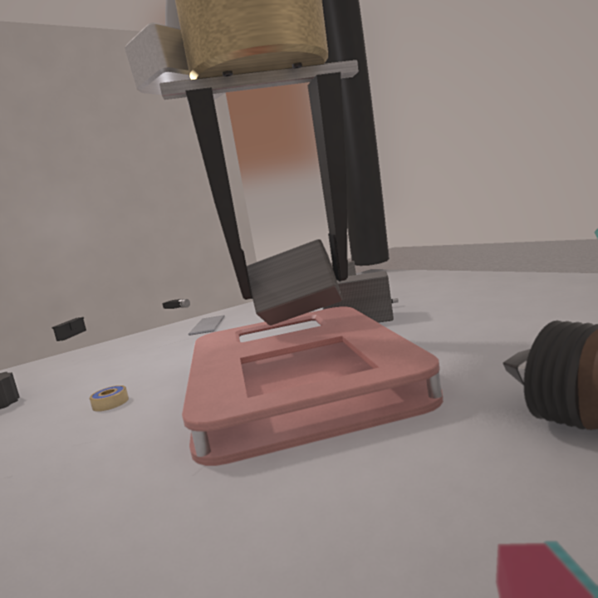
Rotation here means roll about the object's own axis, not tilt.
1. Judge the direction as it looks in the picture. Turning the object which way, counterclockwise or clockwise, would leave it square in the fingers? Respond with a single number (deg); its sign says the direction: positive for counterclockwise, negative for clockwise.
-19

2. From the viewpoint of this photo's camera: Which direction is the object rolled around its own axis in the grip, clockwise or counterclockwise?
Counterclockwise
